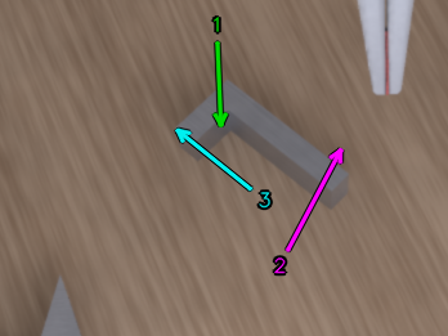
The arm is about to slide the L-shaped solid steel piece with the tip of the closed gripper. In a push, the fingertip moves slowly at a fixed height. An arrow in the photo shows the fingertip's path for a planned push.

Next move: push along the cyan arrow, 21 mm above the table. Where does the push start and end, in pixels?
From (250, 188) to (177, 130)

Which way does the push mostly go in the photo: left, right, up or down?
left

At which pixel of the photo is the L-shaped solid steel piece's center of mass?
(261, 140)

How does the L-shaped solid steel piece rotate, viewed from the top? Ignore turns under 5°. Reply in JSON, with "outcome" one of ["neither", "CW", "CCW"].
{"outcome": "CW"}
